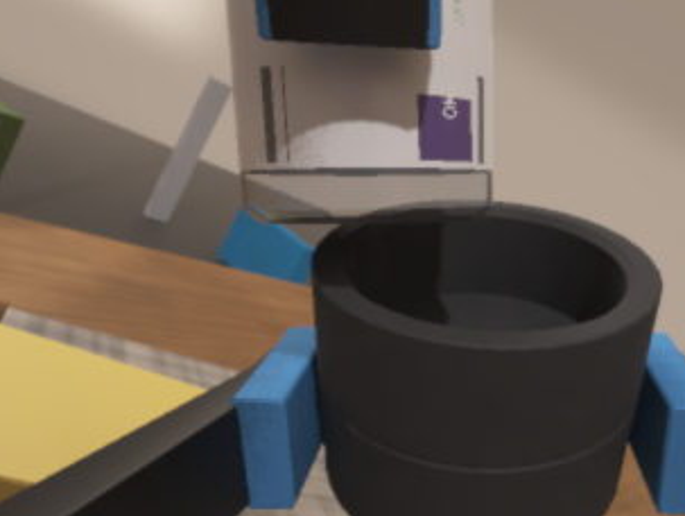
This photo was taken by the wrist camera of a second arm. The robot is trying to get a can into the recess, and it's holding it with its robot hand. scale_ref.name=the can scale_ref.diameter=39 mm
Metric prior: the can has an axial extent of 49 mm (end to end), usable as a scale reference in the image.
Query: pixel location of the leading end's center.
(372, 219)

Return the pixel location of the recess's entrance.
(488, 255)

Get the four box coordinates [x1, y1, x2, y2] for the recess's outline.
[345, 208, 628, 325]

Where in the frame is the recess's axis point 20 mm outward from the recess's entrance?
(497, 139)

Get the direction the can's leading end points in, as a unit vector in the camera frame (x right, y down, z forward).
[0.01, 0.98, 0.19]

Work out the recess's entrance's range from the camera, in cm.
10.9 cm

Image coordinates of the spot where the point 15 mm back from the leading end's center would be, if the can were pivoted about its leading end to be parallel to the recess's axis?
(370, 124)

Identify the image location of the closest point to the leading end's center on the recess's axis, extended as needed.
(491, 217)

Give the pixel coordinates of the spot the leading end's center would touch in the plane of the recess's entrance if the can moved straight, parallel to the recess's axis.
(373, 259)

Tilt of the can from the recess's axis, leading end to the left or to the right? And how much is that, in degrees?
3° right

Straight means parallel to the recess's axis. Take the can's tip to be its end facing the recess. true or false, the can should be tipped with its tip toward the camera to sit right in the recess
false

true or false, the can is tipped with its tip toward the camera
true

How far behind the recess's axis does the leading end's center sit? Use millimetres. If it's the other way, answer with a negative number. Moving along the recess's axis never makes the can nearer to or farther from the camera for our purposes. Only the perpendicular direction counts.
-3.1
